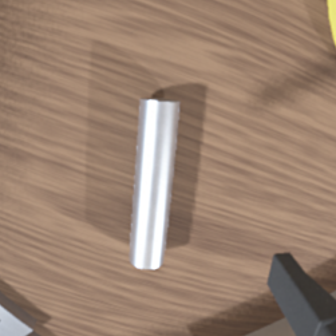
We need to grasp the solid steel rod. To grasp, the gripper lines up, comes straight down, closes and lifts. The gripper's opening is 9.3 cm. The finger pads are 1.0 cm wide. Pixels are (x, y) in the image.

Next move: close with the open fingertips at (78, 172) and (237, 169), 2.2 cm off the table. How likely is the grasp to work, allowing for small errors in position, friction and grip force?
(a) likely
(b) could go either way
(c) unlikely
c
